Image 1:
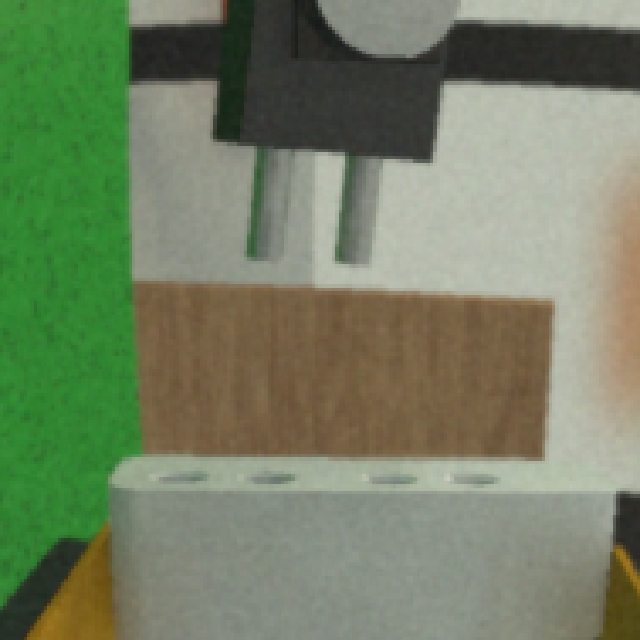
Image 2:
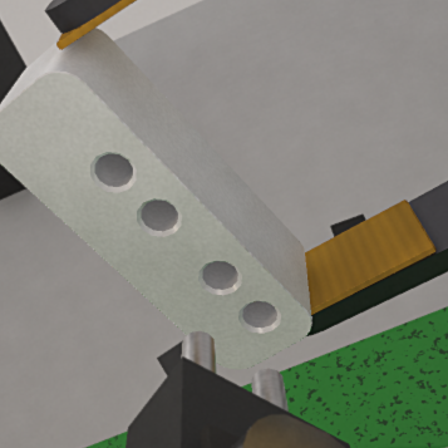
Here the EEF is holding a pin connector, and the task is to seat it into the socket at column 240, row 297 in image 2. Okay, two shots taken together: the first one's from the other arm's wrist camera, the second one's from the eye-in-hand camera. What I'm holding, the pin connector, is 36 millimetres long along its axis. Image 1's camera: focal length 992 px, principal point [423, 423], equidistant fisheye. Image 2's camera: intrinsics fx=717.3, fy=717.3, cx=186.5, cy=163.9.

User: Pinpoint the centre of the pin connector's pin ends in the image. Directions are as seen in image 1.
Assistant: [309, 260]
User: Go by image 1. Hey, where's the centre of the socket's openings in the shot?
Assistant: [222, 477]
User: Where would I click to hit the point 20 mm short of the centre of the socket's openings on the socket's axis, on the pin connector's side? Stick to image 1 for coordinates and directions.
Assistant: [224, 331]
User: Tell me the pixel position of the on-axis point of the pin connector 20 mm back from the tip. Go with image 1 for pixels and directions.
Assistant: [326, 104]
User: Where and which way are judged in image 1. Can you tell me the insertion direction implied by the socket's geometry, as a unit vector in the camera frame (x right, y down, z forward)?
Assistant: [-0.04, 0.99, 0.16]
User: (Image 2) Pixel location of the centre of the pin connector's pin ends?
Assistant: [233, 363]
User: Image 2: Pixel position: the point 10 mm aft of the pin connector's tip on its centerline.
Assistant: [237, 411]
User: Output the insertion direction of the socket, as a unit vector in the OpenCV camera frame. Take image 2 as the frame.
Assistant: [0.08, -0.50, 0.86]
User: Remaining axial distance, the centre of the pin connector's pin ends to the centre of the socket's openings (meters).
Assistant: 0.030 m
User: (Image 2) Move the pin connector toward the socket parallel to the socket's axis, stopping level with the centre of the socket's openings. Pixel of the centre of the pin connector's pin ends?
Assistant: [237, 241]
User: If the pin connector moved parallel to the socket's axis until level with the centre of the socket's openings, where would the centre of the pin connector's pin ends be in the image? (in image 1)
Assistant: [302, 490]
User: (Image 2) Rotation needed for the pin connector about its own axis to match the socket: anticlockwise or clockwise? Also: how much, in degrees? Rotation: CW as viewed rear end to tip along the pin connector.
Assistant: Clockwise, 17 degrees
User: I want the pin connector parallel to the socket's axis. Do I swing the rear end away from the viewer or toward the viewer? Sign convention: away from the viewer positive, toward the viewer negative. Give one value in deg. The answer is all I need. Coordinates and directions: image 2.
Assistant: 7
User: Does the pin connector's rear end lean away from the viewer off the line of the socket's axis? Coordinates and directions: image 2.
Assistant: No
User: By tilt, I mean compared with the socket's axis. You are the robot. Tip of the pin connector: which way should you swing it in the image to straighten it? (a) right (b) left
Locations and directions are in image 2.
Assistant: a
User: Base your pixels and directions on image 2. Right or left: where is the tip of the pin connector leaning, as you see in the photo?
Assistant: left
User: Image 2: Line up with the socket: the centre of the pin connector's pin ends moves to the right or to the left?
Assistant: Right
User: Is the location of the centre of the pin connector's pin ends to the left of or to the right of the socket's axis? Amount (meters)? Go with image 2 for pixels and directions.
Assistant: Left, 0.001 m
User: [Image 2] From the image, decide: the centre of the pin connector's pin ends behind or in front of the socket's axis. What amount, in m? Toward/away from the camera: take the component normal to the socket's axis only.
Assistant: In front, 0.013 m
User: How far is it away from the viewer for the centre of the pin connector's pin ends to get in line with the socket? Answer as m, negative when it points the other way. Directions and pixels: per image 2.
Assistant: 0.013
